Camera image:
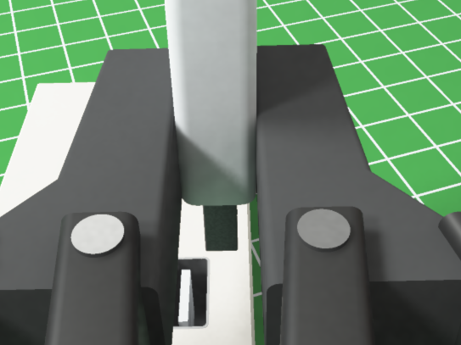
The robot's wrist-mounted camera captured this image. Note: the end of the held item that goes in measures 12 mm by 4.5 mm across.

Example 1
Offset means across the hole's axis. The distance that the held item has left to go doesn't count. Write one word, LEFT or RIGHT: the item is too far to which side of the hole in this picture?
RIGHT
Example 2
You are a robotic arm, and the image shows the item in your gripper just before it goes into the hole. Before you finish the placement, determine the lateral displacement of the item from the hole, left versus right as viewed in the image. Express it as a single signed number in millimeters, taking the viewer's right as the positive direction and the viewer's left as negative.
+5 mm
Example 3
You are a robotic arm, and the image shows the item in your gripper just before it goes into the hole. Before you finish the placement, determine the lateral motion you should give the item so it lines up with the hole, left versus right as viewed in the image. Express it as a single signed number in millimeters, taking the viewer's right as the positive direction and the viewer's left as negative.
-5 mm
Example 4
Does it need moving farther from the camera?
No.
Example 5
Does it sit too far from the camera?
Yes.
